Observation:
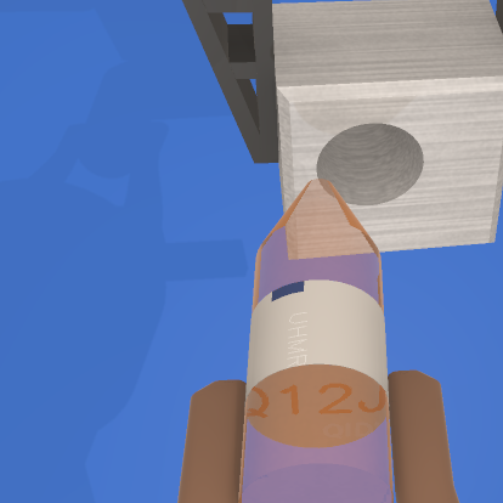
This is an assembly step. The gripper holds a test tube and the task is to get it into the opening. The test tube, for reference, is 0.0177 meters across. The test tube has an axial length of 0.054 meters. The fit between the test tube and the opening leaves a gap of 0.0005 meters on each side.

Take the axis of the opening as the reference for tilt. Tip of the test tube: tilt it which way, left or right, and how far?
6° to the left
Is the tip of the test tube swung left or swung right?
It's swung right.
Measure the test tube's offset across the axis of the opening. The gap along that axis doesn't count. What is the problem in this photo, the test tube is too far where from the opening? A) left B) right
A
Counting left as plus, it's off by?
8.8 mm
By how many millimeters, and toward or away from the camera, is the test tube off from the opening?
10.9 mm toward the camera.
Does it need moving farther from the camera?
Yes.
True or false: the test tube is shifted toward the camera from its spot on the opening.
True
